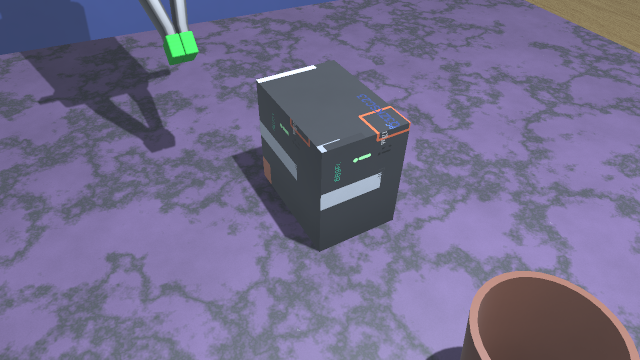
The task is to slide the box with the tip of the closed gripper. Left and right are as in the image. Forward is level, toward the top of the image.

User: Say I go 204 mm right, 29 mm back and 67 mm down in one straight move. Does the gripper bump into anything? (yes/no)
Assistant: yes
